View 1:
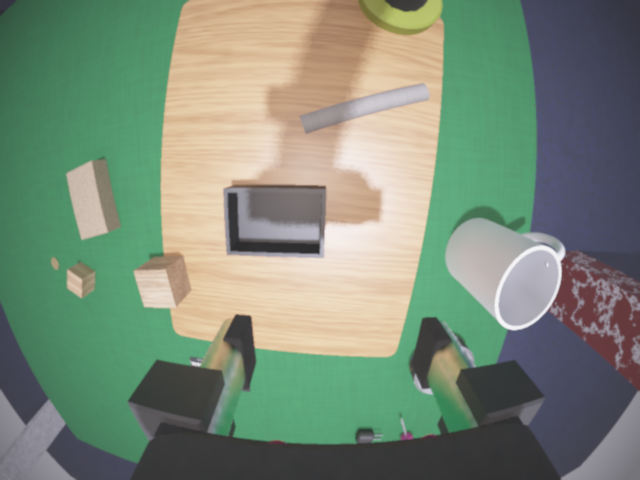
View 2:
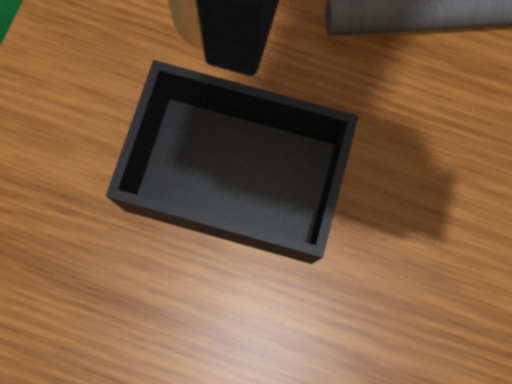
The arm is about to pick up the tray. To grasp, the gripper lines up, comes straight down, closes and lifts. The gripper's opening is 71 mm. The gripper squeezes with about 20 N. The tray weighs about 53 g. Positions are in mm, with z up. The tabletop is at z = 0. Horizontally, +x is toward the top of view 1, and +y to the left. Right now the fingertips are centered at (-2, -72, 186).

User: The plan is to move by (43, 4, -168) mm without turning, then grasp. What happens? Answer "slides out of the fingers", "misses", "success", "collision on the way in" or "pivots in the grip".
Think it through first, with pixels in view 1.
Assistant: Open fingertips: (285, 193) and (360, 195)
Their height above the table: 19 mm
Way in: a finger hits the tray at (282, 188).
Answer: collision on the way in

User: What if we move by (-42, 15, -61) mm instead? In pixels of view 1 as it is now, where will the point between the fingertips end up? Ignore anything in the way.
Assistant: (307, 338)

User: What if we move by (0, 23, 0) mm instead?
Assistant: (283, 343)

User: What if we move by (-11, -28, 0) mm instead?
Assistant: (396, 360)

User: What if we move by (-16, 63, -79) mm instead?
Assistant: (241, 291)

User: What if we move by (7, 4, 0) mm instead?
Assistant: (327, 330)

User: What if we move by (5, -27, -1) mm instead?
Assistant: (399, 330)

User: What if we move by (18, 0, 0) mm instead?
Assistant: (338, 307)

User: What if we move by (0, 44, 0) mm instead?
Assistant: (235, 341)
